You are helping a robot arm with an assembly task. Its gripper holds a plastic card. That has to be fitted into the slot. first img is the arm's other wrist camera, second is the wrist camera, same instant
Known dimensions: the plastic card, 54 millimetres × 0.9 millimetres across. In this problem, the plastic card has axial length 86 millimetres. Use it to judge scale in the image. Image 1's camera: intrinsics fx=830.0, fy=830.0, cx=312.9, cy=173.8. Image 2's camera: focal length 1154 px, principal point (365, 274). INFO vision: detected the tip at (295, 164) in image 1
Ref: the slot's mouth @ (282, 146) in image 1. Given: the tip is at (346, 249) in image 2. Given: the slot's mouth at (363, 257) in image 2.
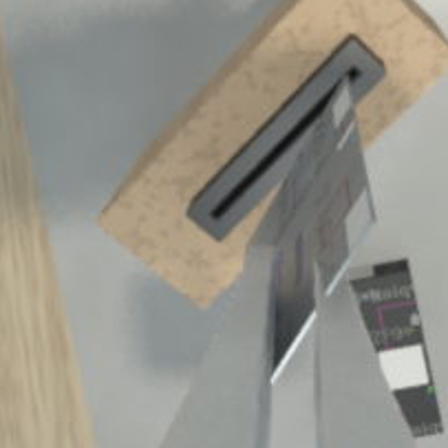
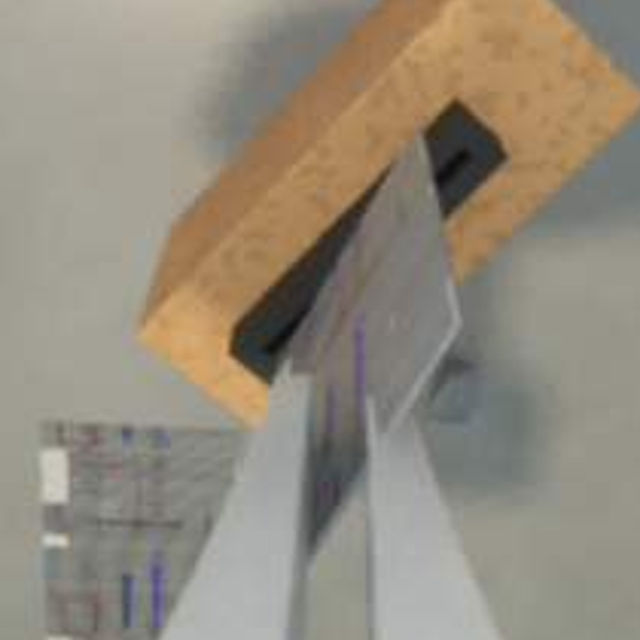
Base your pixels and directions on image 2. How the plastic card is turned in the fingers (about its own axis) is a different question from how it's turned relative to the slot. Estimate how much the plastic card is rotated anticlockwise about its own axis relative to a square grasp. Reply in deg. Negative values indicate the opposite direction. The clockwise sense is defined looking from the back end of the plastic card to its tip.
-29
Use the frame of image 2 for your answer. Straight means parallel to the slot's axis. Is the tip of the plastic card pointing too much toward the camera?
No
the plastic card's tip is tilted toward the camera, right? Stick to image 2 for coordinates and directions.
no
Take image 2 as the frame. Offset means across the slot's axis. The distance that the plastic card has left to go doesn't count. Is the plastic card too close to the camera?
Yes.
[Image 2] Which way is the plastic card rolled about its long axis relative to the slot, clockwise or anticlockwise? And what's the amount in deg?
14 deg anticlockwise
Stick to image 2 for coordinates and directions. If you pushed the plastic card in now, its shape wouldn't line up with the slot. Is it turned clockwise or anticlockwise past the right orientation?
It's turned anticlockwise past it.
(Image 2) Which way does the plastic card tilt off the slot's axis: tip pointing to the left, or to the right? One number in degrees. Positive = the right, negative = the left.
2
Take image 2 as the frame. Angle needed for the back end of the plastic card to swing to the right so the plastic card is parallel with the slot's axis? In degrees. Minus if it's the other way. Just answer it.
2
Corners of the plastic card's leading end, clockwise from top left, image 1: (342, 79), (345, 80), (251, 243), (248, 242)
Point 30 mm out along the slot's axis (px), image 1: (275, 187)
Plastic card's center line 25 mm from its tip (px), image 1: (294, 203)
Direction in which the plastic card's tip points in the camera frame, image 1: [-0.01, -0.37, 0.93]
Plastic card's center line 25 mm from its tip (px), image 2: (345, 302)
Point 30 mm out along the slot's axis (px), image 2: (371, 326)
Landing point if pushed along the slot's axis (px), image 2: (346, 241)
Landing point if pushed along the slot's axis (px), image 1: (295, 158)
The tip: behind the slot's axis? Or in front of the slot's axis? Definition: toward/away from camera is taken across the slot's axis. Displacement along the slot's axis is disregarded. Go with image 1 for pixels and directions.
Behind
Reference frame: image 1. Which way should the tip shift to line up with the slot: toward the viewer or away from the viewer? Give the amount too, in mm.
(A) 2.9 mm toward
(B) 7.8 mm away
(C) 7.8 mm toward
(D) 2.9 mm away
A
